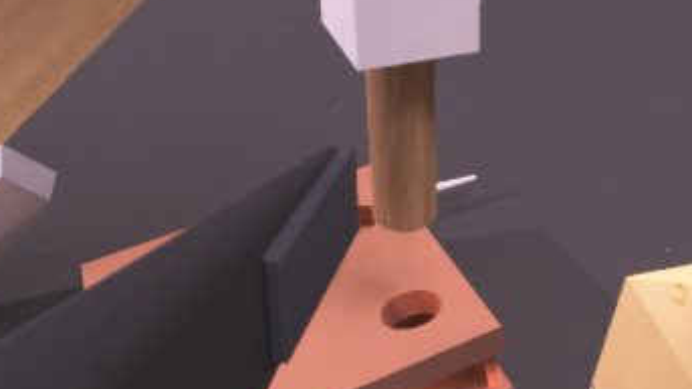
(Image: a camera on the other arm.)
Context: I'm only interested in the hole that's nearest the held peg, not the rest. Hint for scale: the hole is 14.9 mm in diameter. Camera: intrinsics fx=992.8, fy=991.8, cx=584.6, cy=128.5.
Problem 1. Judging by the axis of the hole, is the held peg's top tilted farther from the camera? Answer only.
no

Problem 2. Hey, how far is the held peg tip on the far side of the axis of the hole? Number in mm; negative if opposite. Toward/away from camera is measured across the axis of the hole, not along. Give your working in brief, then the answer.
Tip at (405, 217), hole at (411, 309)
Gap along the axis ≈ 24.8 mm
Pushed straight in, it lands at (426, 302)
Its miss has a component of 2.7 px farther from the camera
Scale that way ≈ 2.47 px/mm
Offset = 2.7 / 2.47 = 1.1 mm
=> 1.1

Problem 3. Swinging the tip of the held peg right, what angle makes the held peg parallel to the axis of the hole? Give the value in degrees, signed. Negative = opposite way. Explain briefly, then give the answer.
Tip at (405, 217)
50 mm back along its center line: (398, 16)
If it were straight, that would be at (355, 16)
The difference has a component of 41.4 px right
At about 4.93 px/mm, that's 41.4 / 4.93 = 8.4 mm
Its top leans asin(8.4 / 50) = 10° that way, so its tip points left
=> 10

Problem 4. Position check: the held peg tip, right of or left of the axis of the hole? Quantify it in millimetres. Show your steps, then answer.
Tip at (405, 217), hole at (411, 309)
Gap along the axis ≈ 24.8 mm
Pushed straight in, it lands at (426, 302)
Its miss has a component of 17.0 px right
Scale that way ≈ 4.24 px/mm
Offset = 17.0 / 4.24 = 4.0 mm
=> 4.0 mm right
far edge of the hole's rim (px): (406, 292)
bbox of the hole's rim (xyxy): [380, 290, 441, 329]
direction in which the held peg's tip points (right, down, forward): [-0.06, 0.87, 0.49]
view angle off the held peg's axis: 56°
